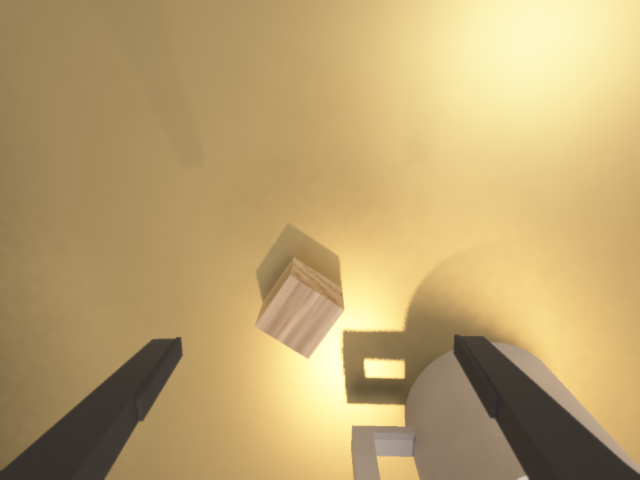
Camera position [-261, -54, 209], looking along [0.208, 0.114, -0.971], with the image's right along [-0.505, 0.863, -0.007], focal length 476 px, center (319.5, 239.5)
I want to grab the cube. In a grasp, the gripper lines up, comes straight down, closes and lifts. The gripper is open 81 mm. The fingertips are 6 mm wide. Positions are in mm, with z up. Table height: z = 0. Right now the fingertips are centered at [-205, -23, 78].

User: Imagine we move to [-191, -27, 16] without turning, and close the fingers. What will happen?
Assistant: It's held firmly, and lifts cleanly.

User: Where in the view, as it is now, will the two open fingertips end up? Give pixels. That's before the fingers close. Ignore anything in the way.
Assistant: [201, 302] and [388, 300]

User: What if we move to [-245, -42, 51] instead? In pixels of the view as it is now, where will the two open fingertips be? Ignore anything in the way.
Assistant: [208, 187] and [452, 184]

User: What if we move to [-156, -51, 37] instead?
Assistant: [95, 363] and [298, 361]
